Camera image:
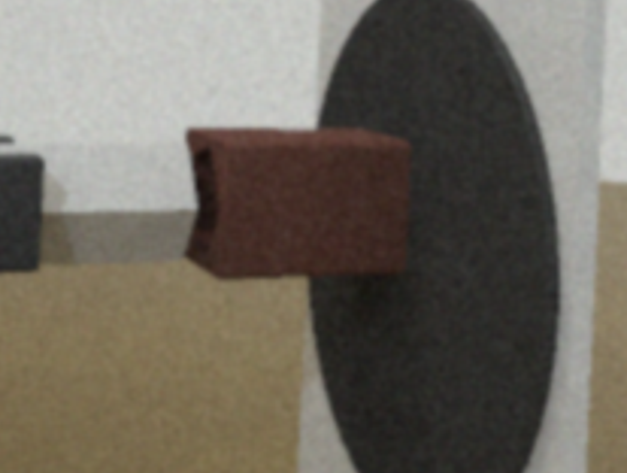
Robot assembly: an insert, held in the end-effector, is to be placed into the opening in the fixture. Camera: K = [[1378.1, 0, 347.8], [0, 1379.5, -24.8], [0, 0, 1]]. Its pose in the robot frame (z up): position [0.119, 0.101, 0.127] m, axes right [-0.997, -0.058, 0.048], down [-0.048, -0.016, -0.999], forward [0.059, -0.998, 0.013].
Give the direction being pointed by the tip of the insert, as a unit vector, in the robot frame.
[-0.89, -0.45, 0.00]

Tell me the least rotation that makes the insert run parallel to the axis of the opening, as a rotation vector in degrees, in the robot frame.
[0, 0, 0]

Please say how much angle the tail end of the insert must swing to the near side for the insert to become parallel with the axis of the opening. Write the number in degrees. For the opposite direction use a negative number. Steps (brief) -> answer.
If it were straight, the insert would be seen about 73° from end-on
It's seen about 73° from end-on
Its tail end leans 73 - 73 = 0°
Final answer: 0

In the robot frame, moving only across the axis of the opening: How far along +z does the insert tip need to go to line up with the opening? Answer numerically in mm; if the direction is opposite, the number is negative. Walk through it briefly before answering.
Move toward the bottom of the picture ≈ 0.3 mm, along [-0.07, 0.14, -0.99]
Move to the far side ≈ 0.0 mm, along [0.44, -0.88, -0.16]
z: 0.3 × -0.99 + 0.0 × -0.16 = -0.3 mm
Final answer: -0.3

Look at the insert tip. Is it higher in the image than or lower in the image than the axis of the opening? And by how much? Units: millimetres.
0.3 mm higher

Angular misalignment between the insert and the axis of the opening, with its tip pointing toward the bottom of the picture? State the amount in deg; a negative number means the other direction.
0

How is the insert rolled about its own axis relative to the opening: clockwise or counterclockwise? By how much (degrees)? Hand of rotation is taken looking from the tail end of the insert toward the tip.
0°

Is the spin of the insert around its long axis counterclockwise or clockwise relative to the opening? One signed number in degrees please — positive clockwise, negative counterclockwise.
0
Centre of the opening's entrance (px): (201, 200)
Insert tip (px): (179, 199)
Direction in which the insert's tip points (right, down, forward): [0.92, 0.05, 0.40]
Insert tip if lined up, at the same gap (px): (179, 201)
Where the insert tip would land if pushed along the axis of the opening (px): (201, 199)
